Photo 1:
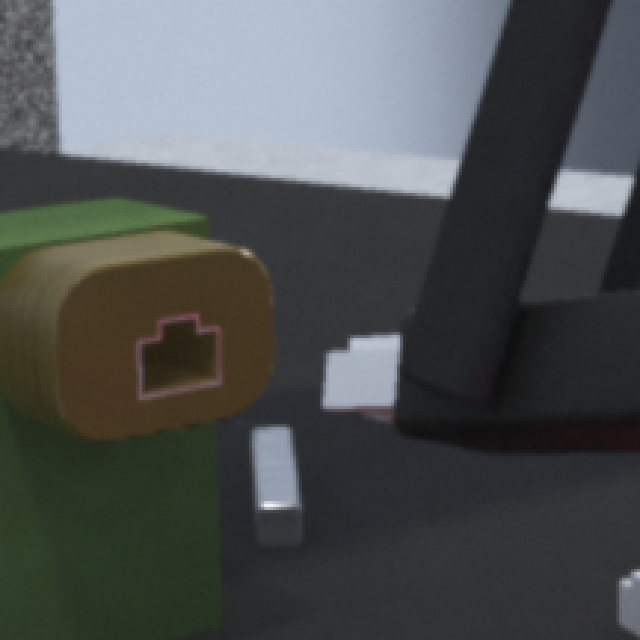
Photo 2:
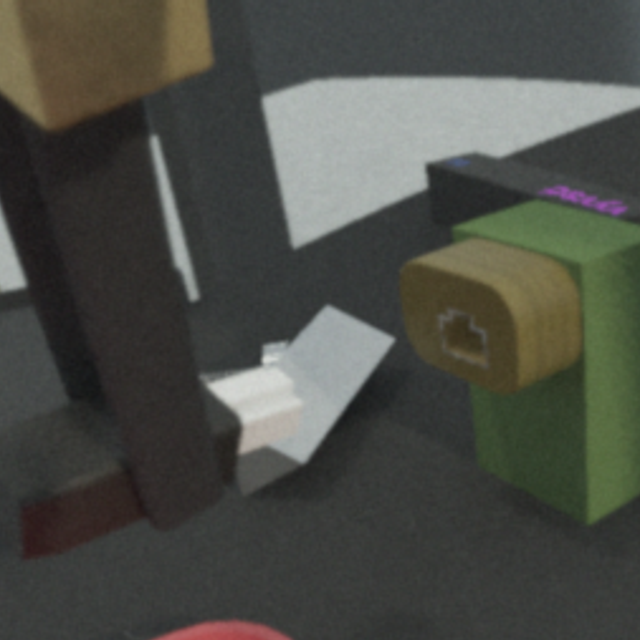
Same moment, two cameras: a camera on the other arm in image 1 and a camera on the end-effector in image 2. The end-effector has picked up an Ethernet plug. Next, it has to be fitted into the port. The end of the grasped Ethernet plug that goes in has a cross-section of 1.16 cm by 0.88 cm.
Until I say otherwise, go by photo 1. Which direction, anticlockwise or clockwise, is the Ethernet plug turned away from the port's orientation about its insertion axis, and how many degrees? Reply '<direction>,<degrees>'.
clockwise,19

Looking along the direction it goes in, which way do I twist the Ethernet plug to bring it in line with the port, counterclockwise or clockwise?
Twist it 19° counterclockwise.

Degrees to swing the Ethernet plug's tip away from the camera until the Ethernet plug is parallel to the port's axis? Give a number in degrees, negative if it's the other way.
2

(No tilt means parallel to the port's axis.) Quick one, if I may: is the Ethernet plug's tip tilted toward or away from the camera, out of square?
Toward

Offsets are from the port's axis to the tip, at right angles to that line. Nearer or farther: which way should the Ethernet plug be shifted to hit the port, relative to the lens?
Farther

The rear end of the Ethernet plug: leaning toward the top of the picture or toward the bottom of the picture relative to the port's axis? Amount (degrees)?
up, 14°

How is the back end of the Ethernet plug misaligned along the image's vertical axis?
Tilted up

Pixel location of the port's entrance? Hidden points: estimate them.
(179, 362)

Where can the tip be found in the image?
(359, 388)

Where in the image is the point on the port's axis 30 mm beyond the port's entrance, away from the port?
(312, 405)

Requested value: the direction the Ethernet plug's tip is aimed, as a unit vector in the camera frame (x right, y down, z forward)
[-0.63, 0.07, 0.77]

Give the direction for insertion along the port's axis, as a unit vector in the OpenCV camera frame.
[-0.55, -0.15, 0.82]

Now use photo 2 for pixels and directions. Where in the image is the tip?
(280, 400)

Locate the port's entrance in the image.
(463, 341)

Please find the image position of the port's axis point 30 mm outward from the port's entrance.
(337, 399)

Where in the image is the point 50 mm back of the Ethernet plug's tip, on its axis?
(17, 495)

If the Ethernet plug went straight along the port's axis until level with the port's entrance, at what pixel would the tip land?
(458, 320)

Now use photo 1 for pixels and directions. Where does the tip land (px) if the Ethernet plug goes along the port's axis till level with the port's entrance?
(173, 331)

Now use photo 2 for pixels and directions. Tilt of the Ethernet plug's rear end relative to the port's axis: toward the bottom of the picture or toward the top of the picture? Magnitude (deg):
up, 6°

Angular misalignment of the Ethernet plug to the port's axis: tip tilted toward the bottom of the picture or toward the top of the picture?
down
